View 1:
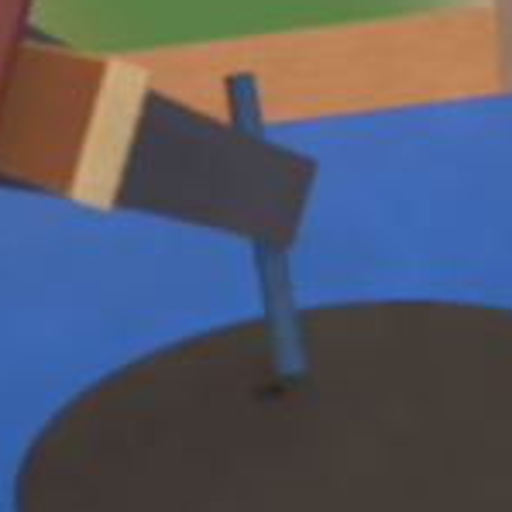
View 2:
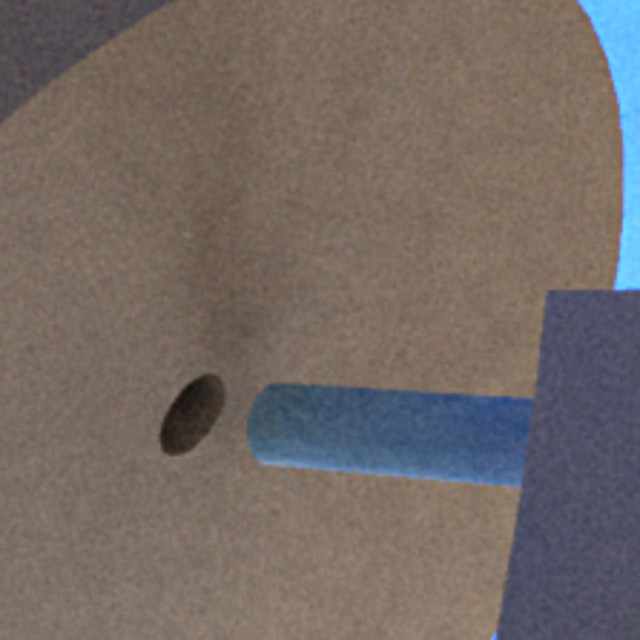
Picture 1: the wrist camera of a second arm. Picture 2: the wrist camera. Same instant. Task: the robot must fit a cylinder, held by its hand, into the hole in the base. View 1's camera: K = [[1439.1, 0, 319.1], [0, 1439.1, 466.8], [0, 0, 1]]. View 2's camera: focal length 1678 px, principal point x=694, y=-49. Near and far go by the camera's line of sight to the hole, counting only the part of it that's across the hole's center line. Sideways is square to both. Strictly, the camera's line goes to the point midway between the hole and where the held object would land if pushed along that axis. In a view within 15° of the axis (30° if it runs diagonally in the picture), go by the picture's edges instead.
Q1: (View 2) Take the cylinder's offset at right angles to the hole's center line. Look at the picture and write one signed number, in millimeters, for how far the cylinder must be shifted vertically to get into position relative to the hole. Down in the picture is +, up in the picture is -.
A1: +2.4 mm
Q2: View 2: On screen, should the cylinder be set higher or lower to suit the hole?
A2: lower
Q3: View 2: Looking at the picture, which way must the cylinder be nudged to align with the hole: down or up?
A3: Down
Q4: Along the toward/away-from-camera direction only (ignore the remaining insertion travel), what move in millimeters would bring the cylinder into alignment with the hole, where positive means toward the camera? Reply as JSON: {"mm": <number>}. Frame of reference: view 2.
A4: {"mm": 4.6}
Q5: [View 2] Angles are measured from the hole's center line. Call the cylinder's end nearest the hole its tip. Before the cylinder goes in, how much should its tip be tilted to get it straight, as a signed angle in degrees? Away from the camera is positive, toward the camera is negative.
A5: -14°
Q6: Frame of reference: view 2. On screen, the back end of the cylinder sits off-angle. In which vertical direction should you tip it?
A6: Down
